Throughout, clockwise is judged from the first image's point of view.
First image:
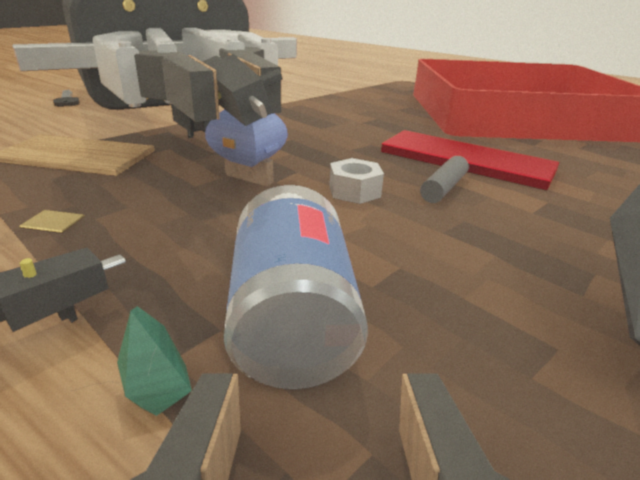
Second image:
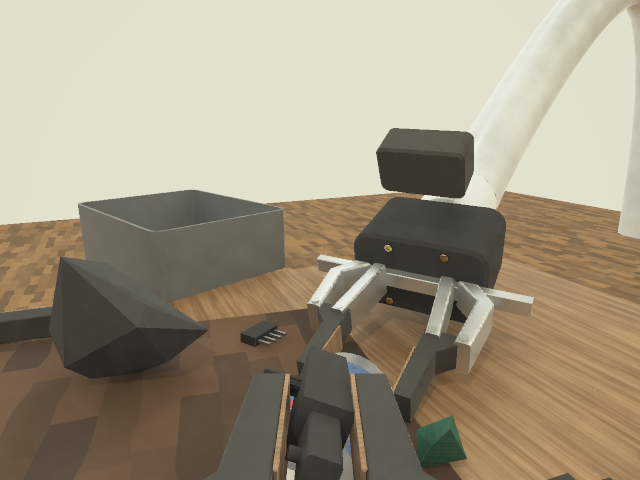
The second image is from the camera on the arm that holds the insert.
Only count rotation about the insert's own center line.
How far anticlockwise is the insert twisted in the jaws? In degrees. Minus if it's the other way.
+19

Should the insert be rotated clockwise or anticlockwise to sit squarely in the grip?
clockwise

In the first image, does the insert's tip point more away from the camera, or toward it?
toward
